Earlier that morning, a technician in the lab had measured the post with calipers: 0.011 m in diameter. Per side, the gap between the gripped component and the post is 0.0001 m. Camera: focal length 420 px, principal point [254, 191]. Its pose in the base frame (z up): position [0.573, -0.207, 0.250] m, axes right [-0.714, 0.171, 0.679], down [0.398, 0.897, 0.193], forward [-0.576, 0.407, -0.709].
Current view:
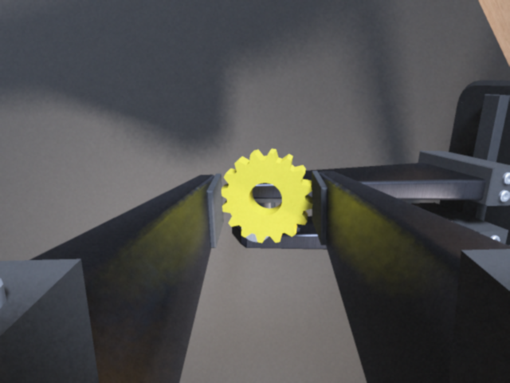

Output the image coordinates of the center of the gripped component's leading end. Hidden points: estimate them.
[268, 193]

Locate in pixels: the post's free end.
[256, 227]

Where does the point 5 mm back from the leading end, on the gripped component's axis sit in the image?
[266, 197]

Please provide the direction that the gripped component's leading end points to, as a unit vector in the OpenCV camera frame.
[0.16, -0.26, 0.95]

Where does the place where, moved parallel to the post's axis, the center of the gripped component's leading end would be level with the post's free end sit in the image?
[268, 191]

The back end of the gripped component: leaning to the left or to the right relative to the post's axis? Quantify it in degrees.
left, 8°

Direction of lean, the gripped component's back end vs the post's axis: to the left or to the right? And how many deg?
left, 8°

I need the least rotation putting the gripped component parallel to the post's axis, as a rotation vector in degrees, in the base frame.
[-1, -8, -1]

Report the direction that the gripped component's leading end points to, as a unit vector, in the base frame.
[-0.77, 0.18, -0.62]

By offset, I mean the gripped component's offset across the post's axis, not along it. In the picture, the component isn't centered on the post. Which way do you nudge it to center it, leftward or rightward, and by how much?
Leftward, 3.9 mm

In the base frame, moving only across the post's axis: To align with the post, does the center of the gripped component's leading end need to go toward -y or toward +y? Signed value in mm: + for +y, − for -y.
12.4

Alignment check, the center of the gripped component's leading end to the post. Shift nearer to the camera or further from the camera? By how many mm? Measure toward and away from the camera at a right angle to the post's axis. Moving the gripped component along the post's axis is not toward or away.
further, 13.6 mm

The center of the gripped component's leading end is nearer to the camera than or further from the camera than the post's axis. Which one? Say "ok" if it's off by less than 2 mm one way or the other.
nearer
